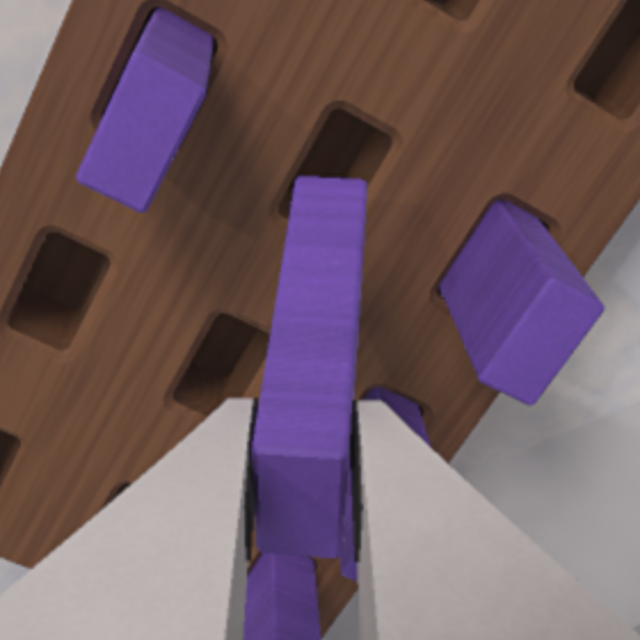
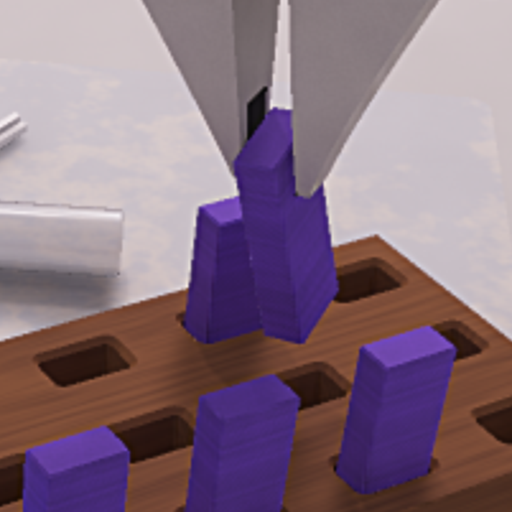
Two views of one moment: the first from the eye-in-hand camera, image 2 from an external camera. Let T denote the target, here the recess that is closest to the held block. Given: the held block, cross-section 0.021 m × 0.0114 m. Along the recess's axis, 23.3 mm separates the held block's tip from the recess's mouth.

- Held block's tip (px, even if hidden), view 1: [330, 230]
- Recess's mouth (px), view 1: [335, 179]
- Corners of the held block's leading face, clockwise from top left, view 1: [300, 178], [362, 181], [357, 279], [299, 276]
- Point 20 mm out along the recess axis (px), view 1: [344, 214]
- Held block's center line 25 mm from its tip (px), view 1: [318, 331]
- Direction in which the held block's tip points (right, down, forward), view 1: [0.08, -0.70, 0.70]
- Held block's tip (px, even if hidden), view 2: [301, 313]
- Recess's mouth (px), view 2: [301, 387]
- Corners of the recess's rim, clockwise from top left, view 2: [251, 385], [321, 363], [351, 389], [279, 412]
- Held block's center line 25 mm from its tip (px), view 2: [290, 241]
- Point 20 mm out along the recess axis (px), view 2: [311, 324]
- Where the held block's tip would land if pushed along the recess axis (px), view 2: [289, 387]
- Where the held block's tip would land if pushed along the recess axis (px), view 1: [320, 187]

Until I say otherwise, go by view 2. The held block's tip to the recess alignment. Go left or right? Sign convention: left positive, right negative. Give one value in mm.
-3.0

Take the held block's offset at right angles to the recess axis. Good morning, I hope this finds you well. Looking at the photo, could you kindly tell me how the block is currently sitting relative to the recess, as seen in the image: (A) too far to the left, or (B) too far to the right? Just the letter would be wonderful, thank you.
A

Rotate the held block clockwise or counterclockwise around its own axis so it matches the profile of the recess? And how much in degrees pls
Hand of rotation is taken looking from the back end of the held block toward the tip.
29° clockwise

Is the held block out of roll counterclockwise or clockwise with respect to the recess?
Counterclockwise

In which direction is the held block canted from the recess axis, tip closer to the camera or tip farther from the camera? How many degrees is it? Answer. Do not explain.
13° farther

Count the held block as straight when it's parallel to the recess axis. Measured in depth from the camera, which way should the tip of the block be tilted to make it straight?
Toward the camera

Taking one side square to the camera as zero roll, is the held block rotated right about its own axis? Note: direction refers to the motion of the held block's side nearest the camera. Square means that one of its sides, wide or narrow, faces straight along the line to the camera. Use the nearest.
No

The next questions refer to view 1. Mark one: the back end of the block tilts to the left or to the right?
left
